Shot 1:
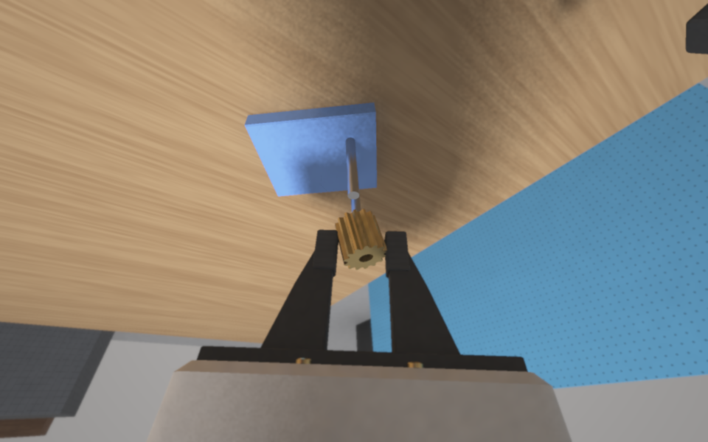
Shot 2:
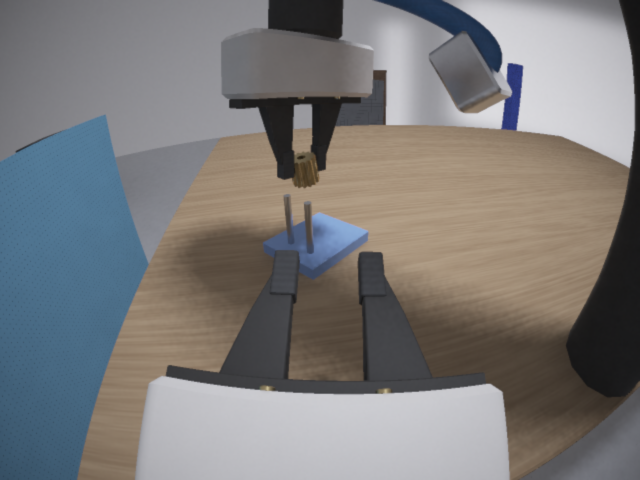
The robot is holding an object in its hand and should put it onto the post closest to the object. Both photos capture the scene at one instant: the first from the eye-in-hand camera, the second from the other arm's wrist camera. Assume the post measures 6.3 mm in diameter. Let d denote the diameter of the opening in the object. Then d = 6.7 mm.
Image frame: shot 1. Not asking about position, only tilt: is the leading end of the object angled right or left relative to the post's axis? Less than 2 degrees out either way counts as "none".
Left
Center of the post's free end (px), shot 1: [353, 195]
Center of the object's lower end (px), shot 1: [355, 222]
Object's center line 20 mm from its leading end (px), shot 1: [365, 256]
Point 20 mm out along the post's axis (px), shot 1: [355, 225]
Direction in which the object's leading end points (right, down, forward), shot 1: [-0.24, -0.77, 0.59]
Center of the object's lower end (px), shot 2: [306, 181]
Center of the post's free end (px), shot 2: [307, 202]
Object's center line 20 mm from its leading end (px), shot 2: [301, 158]
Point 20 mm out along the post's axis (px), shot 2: [306, 179]
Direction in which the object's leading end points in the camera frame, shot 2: [0.16, 0.75, 0.64]
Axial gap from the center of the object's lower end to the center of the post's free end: 18.3 mm
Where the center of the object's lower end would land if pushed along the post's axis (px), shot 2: [307, 202]
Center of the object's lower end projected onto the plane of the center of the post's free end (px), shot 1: [353, 195]
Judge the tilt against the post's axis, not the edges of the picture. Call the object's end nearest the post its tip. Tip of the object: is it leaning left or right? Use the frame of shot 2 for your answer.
Right.
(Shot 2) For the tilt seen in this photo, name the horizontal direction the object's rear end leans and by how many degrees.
Left, 8°
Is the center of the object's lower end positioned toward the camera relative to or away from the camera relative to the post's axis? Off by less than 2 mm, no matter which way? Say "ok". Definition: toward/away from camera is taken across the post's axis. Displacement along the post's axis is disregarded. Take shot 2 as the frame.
ok
